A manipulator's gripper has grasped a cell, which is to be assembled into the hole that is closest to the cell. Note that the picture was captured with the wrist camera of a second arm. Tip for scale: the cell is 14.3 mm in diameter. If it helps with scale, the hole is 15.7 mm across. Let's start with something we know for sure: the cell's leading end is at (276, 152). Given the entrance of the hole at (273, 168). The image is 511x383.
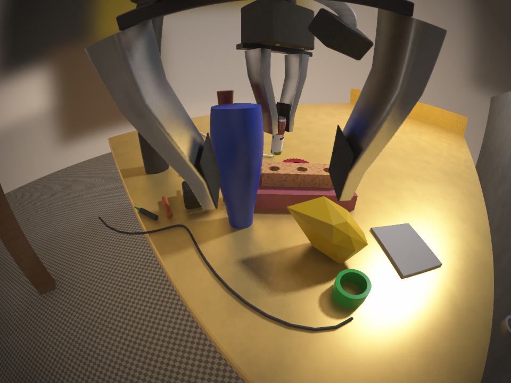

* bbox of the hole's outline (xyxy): [268, 166, 279, 170]
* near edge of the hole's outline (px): (273, 170)
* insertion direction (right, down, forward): [0.01, 0.87, 0.49]
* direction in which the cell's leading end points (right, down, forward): [-0.04, 0.66, 0.75]
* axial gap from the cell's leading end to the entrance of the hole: 24.2 mm
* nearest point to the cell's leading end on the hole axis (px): (274, 151)
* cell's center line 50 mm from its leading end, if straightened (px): (276, 113)
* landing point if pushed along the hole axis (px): (275, 169)
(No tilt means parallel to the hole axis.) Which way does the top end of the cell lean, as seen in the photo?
Right
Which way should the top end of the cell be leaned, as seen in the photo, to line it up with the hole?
Left
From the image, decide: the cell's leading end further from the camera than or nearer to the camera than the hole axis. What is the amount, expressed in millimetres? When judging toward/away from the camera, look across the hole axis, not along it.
Can't tell exactly from this view: probably between 4.0 mm nearer and 10.0 mm further. A closer look or another angle would help.
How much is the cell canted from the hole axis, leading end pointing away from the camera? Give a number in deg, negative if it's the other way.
19
